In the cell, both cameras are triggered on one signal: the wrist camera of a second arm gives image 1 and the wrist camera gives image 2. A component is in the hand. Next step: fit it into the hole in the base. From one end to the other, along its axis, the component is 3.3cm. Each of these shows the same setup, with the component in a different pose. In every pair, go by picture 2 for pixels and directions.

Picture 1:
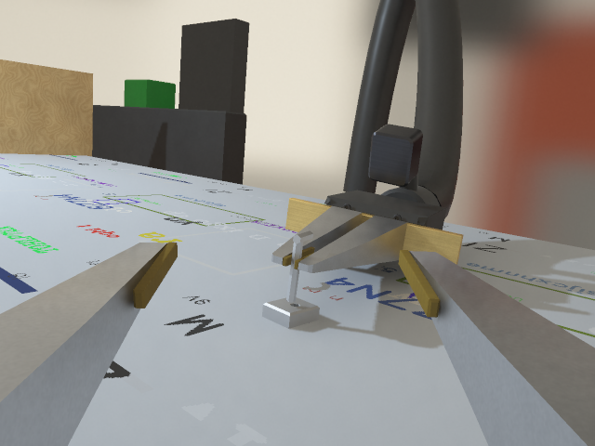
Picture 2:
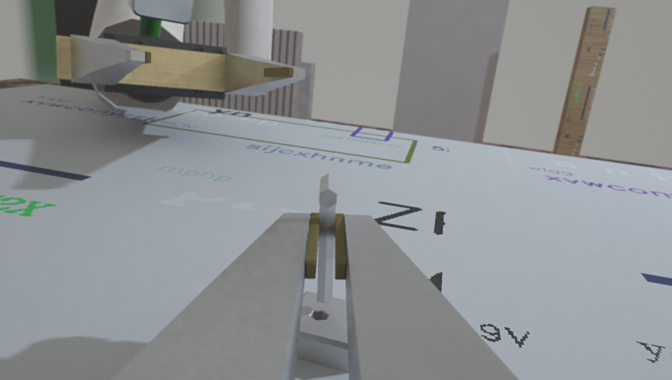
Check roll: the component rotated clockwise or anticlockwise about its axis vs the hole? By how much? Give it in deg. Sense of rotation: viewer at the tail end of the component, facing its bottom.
17° anticlockwise
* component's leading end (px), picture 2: (324, 300)

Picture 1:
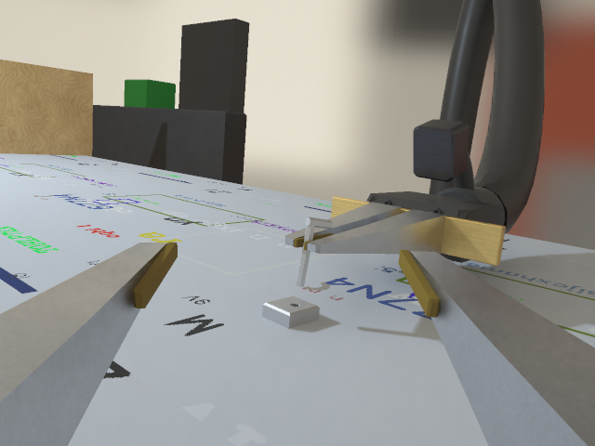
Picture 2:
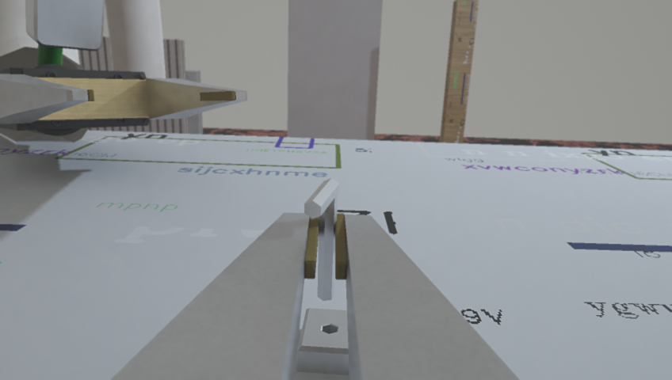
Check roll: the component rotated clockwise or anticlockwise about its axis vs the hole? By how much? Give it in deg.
15° clockwise
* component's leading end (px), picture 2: (325, 296)

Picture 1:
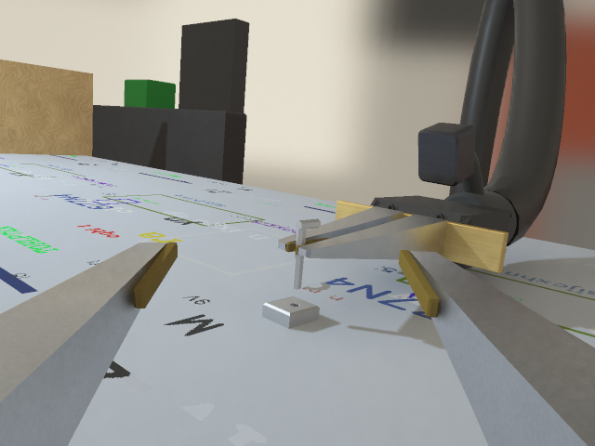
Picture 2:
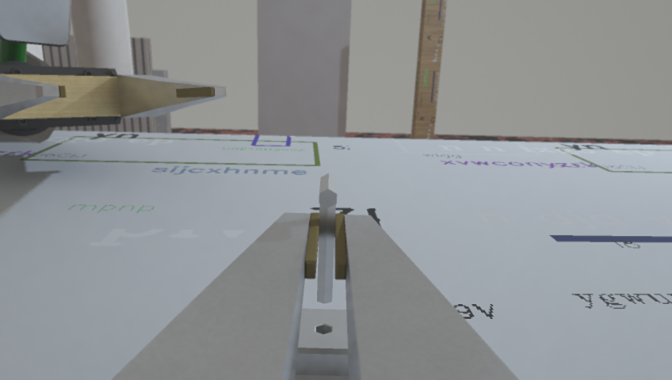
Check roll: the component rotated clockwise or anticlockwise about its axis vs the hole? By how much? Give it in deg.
0°
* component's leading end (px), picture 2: (324, 300)
